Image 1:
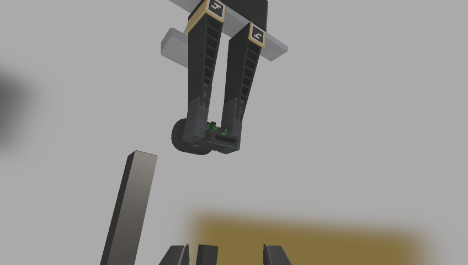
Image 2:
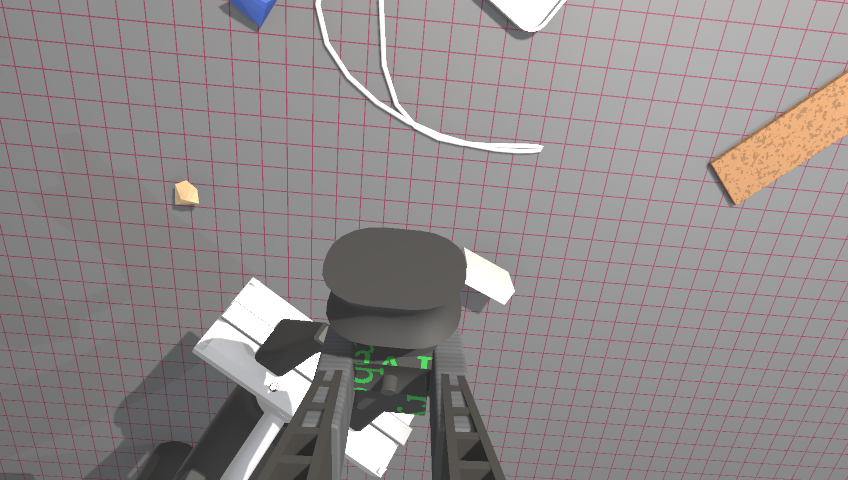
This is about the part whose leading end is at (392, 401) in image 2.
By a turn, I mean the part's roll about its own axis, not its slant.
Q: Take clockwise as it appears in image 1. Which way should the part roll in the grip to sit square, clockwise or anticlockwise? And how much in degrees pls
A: Clockwise, 5°
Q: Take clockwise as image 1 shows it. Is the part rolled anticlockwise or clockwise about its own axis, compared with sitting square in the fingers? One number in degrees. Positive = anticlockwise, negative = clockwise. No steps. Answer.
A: +5
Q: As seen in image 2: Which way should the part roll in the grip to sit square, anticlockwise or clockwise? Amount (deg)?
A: Anticlockwise, 5°
